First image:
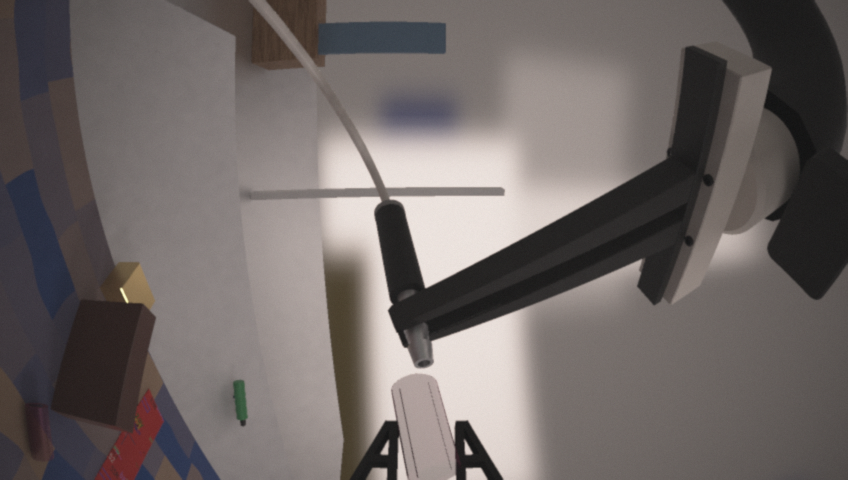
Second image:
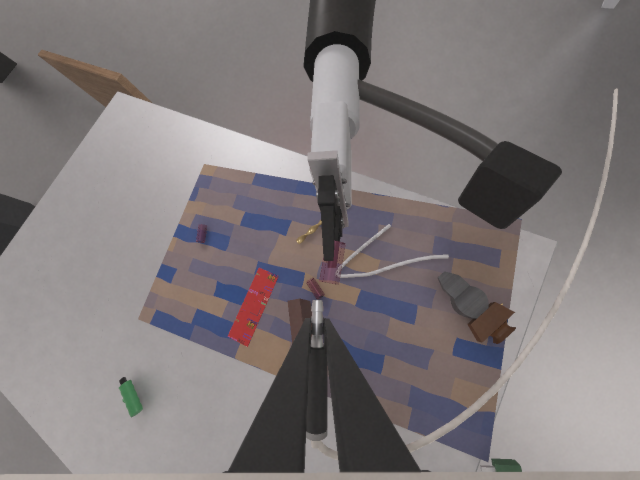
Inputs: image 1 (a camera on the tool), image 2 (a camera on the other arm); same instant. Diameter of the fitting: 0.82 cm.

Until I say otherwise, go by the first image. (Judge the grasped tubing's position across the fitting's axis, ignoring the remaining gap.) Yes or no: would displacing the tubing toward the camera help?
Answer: No

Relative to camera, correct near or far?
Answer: Far

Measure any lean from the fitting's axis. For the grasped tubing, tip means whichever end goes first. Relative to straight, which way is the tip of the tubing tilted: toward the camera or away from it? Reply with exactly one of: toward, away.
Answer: away

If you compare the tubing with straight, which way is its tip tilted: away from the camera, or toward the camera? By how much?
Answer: Away from the camera, 10 degrees

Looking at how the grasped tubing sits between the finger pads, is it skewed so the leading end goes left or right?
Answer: Left
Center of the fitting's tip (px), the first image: (424,363)
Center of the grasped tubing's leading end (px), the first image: (414,387)
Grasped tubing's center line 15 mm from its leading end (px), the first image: (424,431)
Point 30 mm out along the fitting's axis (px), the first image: (445,451)
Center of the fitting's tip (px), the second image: (317,300)
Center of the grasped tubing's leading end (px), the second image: (328,282)
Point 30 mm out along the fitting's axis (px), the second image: (318,253)
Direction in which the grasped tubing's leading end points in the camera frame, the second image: [-0.18, 0.97, -0.13]
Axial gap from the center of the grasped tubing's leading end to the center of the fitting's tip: 11.1 mm
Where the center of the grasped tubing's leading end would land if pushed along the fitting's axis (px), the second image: (328,300)
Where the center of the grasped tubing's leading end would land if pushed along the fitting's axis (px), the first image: (407,355)
